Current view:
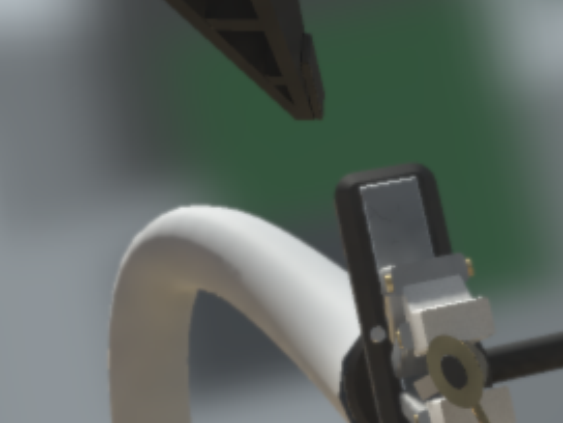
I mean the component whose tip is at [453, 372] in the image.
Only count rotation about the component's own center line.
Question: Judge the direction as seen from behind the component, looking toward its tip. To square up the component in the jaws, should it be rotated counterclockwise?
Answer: yes
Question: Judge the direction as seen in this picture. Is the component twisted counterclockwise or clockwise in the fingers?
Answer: counterclockwise
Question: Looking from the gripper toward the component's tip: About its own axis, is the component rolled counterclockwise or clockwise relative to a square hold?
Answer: clockwise
